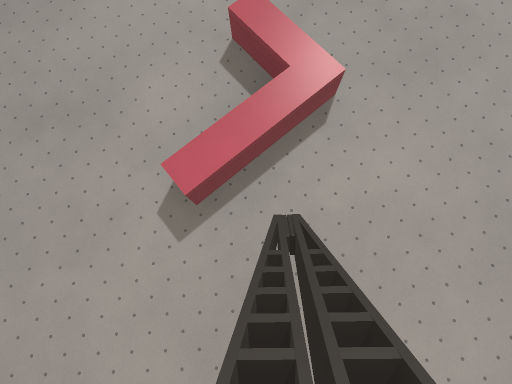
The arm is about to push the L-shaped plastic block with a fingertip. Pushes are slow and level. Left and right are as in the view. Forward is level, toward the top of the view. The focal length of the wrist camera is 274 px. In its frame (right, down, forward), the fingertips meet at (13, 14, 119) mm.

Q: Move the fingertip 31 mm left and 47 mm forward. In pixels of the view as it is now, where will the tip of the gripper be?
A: (218, 127)

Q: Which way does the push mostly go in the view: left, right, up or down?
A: up

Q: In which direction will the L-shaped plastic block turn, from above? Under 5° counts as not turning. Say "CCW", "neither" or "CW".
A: CW

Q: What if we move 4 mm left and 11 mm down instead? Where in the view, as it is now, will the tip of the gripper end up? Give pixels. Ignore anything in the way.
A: (276, 227)

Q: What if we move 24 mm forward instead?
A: (285, 171)

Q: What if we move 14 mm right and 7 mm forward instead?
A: (318, 207)

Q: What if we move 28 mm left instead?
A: (222, 224)
